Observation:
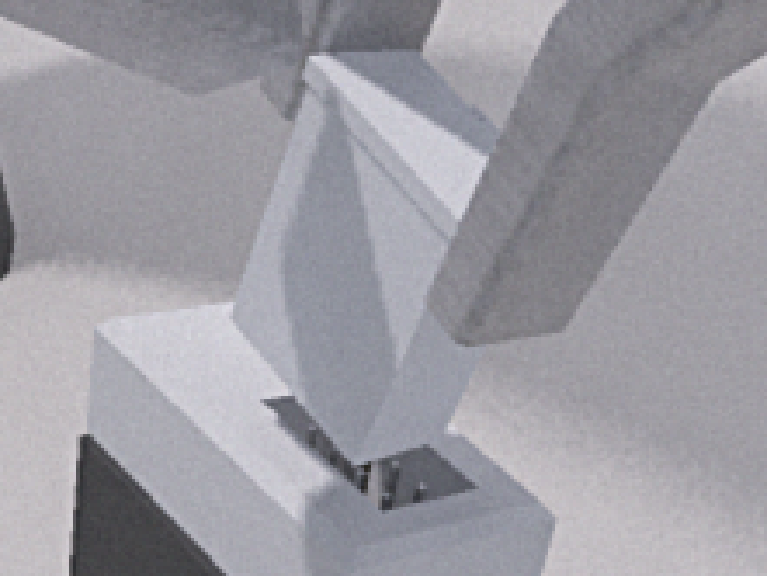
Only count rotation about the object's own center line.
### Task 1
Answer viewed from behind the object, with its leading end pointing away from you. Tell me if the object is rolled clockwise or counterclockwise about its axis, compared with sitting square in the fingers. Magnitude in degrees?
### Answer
Counterclockwise, 6°
